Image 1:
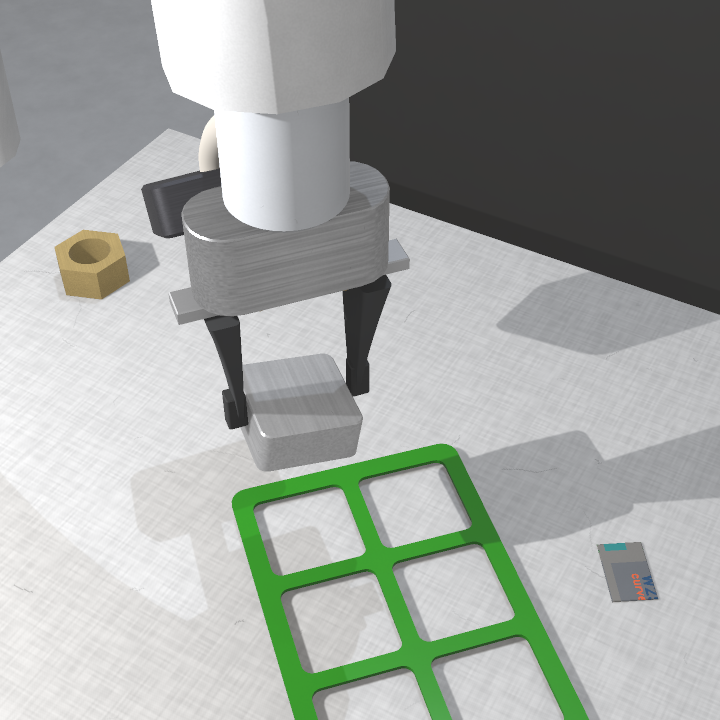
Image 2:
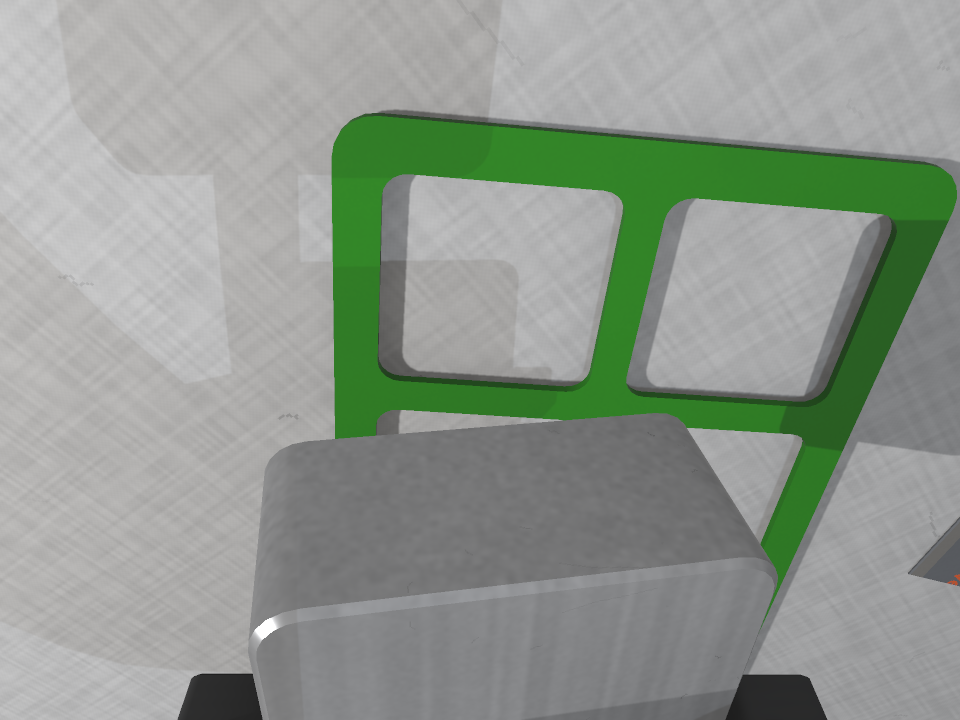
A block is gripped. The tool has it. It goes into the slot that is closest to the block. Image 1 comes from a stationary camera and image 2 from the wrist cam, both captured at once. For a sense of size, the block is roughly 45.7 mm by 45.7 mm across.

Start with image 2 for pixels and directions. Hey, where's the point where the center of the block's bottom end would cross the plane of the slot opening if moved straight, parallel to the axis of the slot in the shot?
(471, 290)

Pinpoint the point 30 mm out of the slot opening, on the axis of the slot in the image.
(501, 376)

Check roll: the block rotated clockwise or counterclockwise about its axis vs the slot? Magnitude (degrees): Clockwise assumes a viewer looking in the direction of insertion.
3° counterclockwise

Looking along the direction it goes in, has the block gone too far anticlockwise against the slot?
Yes

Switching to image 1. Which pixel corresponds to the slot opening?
(308, 528)

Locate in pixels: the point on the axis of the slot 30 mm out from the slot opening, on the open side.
(306, 488)

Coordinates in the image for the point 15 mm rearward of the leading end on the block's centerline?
(296, 403)

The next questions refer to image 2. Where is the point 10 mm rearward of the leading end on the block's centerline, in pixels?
(493, 642)

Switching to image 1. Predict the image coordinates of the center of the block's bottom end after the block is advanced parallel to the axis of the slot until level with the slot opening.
(299, 530)

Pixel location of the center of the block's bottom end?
(293, 428)

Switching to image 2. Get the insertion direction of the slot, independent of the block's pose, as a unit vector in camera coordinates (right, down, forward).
[-0.02, -0.54, 0.84]

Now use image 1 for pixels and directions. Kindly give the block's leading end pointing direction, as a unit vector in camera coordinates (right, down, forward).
[-0.14, 0.74, 0.66]

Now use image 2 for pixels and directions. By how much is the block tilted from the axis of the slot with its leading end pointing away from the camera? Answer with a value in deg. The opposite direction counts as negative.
-1

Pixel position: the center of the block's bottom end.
(478, 571)

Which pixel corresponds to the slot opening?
(494, 292)

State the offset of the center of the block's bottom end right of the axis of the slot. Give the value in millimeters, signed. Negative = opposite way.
-4.7

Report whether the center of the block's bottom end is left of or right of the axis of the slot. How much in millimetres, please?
4.7 mm left

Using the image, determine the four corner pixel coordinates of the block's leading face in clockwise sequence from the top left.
(267, 445), (685, 411), (627, 659), (307, 702)

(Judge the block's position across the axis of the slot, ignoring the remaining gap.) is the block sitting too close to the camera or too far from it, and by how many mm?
too close to the camera, 0.8 mm

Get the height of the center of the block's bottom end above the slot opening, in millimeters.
72.7

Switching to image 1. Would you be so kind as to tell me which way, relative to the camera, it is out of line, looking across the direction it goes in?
Toward the camera

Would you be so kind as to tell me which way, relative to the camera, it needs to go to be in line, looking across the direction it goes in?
Away from the camera
